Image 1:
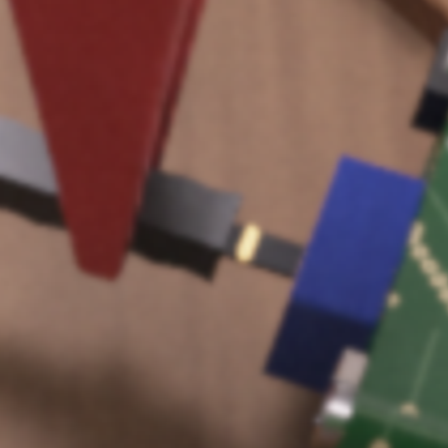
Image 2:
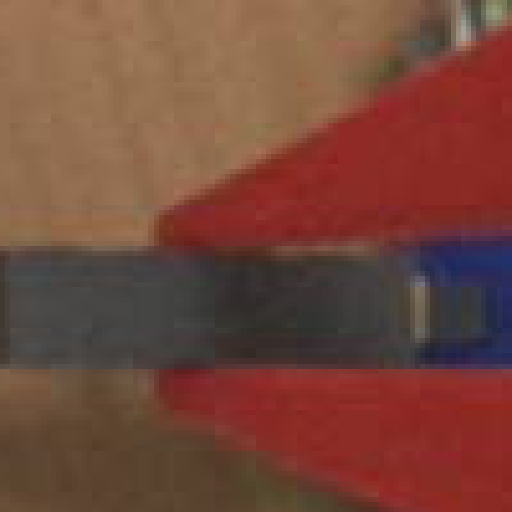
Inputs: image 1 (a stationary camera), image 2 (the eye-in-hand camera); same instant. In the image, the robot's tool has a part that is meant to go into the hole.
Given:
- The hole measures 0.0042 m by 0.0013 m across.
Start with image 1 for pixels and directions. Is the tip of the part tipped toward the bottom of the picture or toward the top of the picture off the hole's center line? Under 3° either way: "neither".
neither
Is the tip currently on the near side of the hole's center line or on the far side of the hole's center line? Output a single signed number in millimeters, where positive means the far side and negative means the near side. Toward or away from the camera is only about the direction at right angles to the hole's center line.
0.0
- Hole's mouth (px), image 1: [300, 265]
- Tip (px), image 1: [299, 262]
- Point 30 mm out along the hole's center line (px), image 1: [7, 168]
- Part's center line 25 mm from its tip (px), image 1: [54, 182]
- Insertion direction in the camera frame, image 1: [0.92, 0.34, -0.22]
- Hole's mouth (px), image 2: [482, 313]
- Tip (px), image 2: [481, 311]
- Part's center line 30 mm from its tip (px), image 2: [49, 307]
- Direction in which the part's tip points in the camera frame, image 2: [0.92, -0.01, 0.40]
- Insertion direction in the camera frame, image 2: [0.92, -0.01, 0.40]
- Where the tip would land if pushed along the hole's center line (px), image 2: [483, 311]
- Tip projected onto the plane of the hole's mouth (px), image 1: [301, 263]
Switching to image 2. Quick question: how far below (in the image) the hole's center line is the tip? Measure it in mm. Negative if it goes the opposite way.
-0.2
